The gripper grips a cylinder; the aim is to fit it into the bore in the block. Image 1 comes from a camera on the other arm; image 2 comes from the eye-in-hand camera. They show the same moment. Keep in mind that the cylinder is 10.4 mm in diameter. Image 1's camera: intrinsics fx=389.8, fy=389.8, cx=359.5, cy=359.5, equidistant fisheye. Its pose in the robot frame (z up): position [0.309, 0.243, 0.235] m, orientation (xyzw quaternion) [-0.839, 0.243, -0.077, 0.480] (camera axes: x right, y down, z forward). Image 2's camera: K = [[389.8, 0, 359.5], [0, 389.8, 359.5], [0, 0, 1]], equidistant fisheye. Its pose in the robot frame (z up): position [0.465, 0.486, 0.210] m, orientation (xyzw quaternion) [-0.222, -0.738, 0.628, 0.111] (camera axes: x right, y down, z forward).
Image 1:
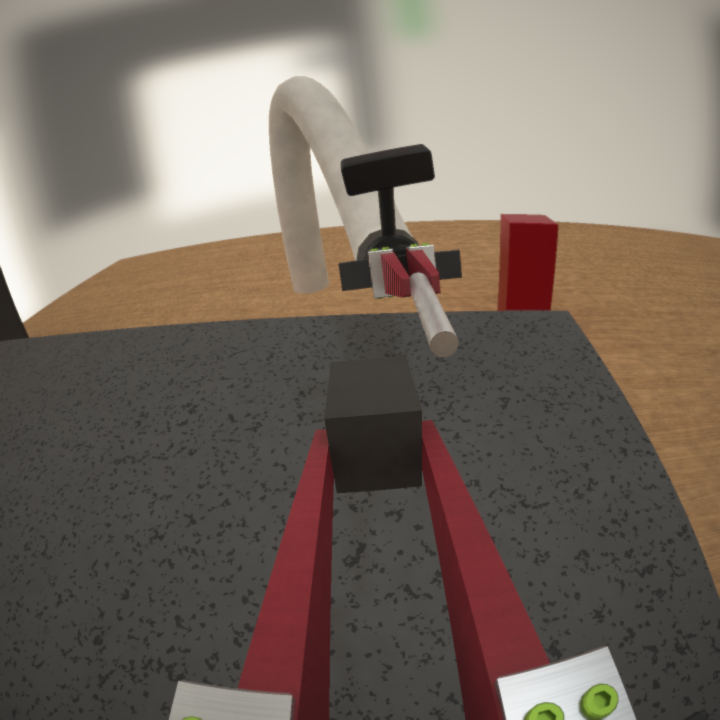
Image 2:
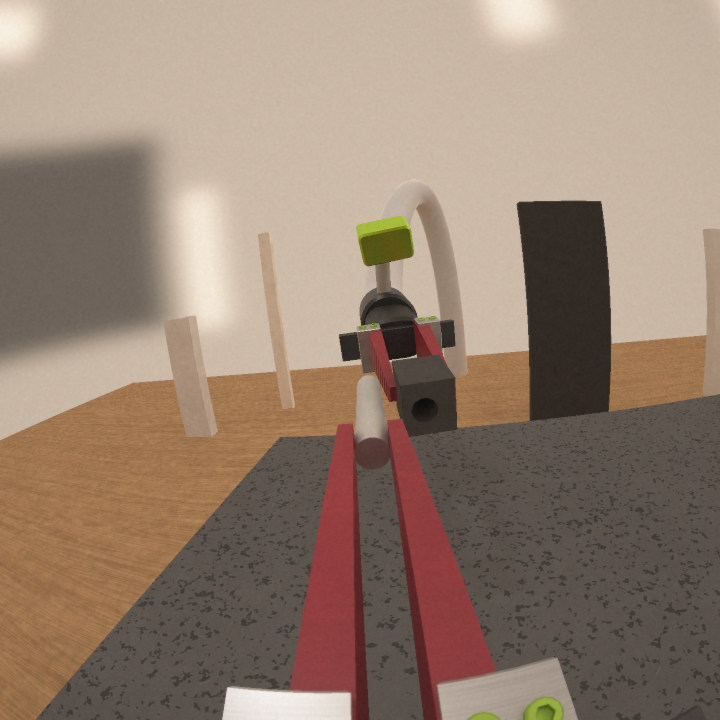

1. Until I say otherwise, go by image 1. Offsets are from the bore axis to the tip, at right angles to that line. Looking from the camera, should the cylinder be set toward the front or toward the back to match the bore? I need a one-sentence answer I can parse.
It should be set toward the back.
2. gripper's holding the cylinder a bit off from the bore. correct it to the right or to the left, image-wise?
to the left
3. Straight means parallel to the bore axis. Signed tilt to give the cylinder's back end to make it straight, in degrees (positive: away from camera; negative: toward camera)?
+5°
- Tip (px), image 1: (444, 344)
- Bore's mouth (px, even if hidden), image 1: (378, 394)
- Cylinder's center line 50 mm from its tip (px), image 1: (423, 294)
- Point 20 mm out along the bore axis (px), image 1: (375, 370)
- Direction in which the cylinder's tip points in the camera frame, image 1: [0.00, 0.50, -0.86]
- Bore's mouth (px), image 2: (424, 410)
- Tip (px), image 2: (368, 386)
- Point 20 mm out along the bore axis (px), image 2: (433, 430)
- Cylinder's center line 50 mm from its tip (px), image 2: (371, 429)
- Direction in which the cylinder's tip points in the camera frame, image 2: [0.01, -0.22, 0.98]
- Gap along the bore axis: 1.7 mm
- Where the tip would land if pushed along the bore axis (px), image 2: (368, 385)
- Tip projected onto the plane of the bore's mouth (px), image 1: (445, 346)
